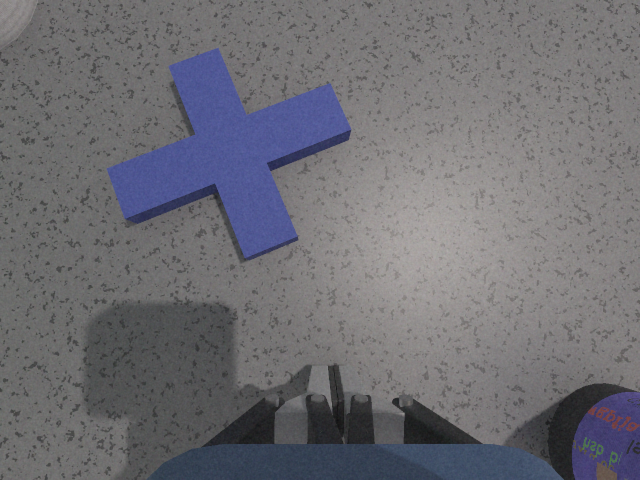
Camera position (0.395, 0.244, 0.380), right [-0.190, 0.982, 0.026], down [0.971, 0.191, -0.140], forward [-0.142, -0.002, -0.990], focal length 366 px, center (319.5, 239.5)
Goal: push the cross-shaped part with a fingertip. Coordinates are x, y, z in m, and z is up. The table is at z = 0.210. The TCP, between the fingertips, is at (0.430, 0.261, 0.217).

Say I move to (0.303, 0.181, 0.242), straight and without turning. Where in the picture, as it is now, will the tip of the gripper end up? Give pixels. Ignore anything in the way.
(201, 37)

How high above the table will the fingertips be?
0.032 m

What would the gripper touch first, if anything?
Nothing
